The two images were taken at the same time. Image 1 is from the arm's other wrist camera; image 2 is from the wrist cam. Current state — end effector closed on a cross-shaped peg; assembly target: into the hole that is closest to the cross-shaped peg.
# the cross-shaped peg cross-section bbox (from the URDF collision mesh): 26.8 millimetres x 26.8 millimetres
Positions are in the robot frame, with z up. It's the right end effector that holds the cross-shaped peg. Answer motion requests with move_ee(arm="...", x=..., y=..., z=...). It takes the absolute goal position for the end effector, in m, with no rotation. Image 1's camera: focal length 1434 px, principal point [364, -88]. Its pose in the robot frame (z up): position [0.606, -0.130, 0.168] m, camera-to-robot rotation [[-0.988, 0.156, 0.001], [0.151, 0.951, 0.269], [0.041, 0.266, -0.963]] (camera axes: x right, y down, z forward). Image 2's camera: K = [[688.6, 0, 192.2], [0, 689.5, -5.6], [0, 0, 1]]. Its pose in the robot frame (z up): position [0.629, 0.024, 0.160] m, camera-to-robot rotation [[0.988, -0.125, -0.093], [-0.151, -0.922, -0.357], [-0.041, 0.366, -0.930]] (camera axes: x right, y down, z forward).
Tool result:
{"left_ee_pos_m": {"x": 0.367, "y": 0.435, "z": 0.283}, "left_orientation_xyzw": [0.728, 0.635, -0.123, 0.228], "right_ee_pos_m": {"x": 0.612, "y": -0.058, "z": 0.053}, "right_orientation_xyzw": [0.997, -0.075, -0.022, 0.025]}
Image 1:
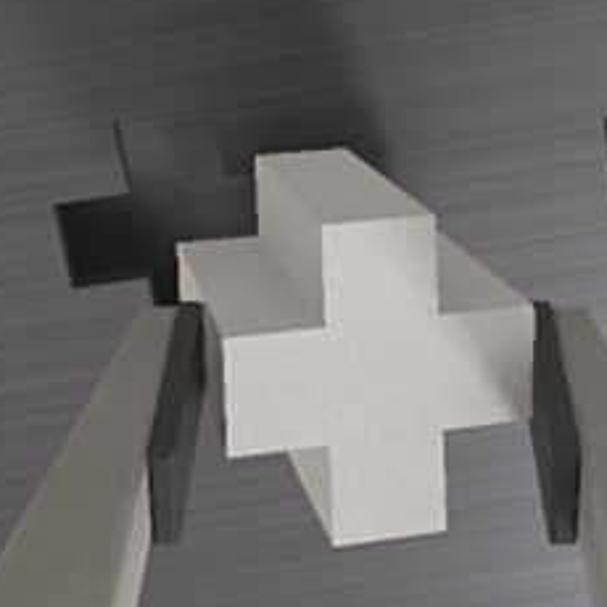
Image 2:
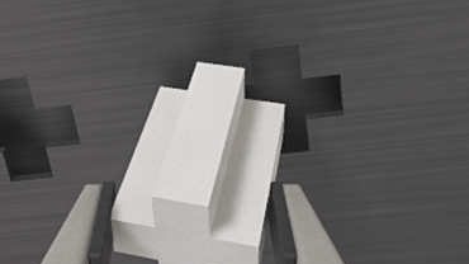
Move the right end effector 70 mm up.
move_ee(arm="right", x=0.612, y=-0.058, z=0.123)
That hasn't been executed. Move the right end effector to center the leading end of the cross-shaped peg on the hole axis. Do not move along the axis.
move_ee(arm="right", x=0.625, y=-0.062, z=0.053)
